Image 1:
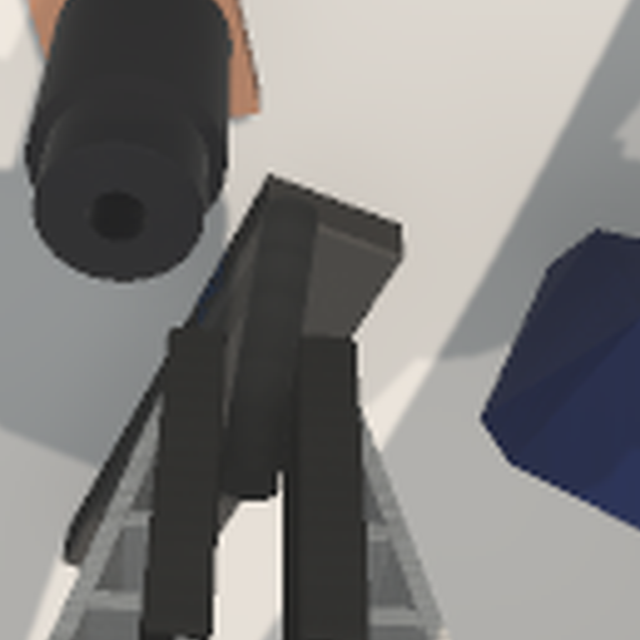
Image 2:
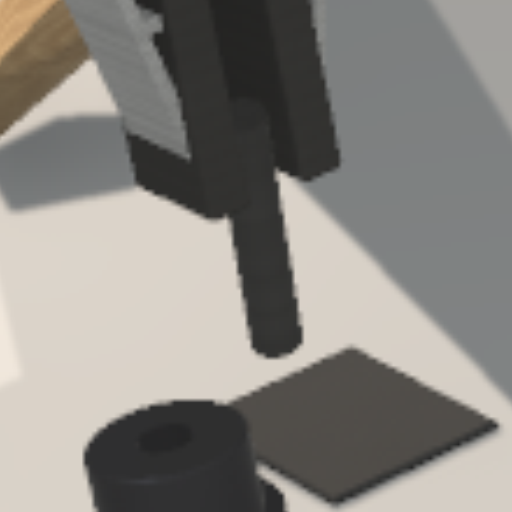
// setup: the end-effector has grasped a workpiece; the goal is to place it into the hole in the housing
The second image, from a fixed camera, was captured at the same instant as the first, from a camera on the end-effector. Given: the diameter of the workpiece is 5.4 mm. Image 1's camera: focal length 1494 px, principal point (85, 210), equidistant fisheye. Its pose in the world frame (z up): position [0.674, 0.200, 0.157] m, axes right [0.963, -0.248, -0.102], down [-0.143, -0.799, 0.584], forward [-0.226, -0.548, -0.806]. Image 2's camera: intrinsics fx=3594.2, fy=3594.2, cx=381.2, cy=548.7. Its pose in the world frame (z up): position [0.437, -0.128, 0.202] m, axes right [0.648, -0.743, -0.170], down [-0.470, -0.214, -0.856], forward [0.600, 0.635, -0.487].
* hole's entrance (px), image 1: (117, 216)
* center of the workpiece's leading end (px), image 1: (290, 215)
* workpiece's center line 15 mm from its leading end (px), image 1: (270, 345)
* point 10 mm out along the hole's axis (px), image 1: (108, 280)
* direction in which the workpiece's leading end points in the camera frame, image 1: [0.20, -0.76, 0.61]
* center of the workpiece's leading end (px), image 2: (276, 340)
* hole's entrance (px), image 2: (165, 438)
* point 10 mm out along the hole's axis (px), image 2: (144, 350)
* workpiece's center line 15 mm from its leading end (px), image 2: (258, 228)
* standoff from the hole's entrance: 2.9 mm
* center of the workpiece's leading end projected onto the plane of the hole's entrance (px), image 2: (282, 365)
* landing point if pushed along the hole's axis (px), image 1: (290, 197)
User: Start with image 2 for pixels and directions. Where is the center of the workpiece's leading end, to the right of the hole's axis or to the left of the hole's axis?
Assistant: right
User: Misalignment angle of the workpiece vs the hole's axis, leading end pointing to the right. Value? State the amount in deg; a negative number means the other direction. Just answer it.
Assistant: -1
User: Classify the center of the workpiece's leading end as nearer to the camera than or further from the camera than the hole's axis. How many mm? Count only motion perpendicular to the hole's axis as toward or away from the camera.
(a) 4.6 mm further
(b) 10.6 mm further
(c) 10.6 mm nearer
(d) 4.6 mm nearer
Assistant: b
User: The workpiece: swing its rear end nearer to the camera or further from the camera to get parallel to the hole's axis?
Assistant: further
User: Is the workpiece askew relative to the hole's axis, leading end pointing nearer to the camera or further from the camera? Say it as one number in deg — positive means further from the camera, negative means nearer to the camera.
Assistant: 16
